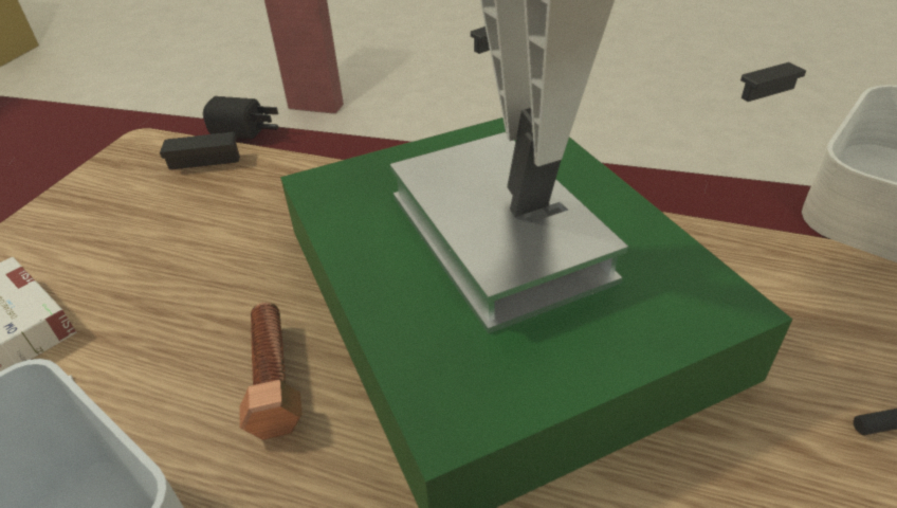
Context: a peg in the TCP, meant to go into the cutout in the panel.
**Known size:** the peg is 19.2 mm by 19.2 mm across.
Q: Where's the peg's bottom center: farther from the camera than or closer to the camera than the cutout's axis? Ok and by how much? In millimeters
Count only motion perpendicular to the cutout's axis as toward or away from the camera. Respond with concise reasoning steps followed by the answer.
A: Bottom at (522, 199), cutout at (537, 204)
Gap along the axis ≈ 2.5 mm
Pushed straight in, it lands at (522, 203)
Its miss has a component of 0.2 px farther from the camera
Scale that way ≈ 1.16 px/mm
Offset = 0.2 / 1.16 = 0.2 mm
Answer: farther, 0.2 mm
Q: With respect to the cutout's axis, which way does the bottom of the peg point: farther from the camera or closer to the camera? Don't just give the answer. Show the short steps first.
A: If it were straight, the peg would be seen about 54° from end-on
It's seen about 42° from end-on
Its top leans 54 - 42 = 12° closer to the camera, so its bottom points farther from the camera
Answer: farther
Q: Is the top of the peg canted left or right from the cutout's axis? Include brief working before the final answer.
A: Bottom at (522, 199)
30 mm back along its center line: (531, 158)
If it were straight, that would be at (524, 148)
The difference has a component of 7.5 px right
At about 2.13 px/mm, that's 7.5 / 2.13 = 3.5 mm
Its top leans asin(3.5 / 30) = 7° that way, so its bottom points left
Answer: right
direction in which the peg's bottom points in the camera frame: [-0.05, 0.58, 0.81]
